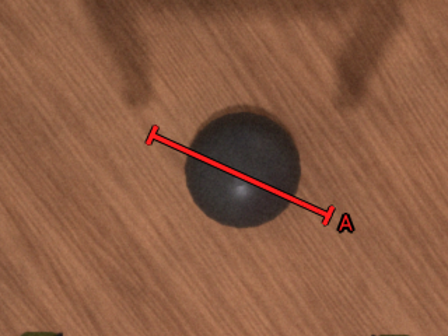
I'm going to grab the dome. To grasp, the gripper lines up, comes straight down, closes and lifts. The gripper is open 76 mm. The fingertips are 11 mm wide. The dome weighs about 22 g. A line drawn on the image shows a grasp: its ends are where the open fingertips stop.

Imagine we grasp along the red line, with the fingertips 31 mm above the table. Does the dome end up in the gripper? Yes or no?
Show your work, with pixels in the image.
Open fingertips: [152, 135] and [328, 215]
Way in: clear.
Between the pads: nothing. They close 5 mm short of it.
Answer: No
